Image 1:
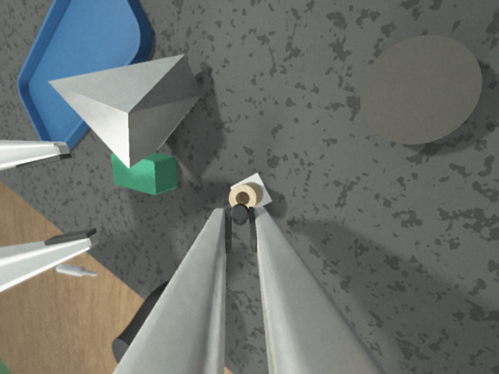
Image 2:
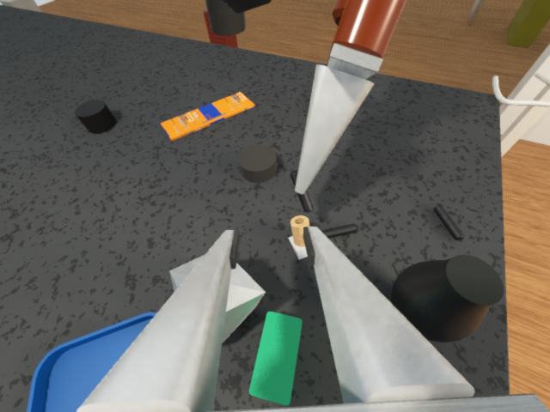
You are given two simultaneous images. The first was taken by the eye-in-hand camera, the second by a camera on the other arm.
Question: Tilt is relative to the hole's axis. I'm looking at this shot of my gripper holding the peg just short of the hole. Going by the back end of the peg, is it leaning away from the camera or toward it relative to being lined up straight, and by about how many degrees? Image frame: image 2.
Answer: Away from the camera, 16°

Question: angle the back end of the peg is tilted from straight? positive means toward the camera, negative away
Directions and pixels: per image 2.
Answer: -16°

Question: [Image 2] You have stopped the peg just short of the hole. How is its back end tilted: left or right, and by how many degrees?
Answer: Left, 13°

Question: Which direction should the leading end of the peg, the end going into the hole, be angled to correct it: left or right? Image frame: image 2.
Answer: left

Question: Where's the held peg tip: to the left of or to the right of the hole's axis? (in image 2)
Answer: Right

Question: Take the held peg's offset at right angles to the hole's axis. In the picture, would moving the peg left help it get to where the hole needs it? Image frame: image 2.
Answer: Yes
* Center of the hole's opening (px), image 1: (242, 198)
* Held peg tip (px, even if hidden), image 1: (239, 218)
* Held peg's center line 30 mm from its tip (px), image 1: (240, 214)
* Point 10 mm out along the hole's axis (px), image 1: (238, 200)
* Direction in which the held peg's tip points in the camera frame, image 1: [-0.02, 0.18, 0.98]
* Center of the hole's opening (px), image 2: (299, 221)
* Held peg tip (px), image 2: (309, 210)
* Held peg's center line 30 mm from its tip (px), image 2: (296, 178)
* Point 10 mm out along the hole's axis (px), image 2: (298, 212)
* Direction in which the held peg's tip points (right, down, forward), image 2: [0.37, 0.88, 0.29]
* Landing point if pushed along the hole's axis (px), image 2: (310, 219)
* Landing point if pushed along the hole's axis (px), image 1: (244, 214)

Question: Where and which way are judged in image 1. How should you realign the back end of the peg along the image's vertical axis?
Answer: Tilt it down

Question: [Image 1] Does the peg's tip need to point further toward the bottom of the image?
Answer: No
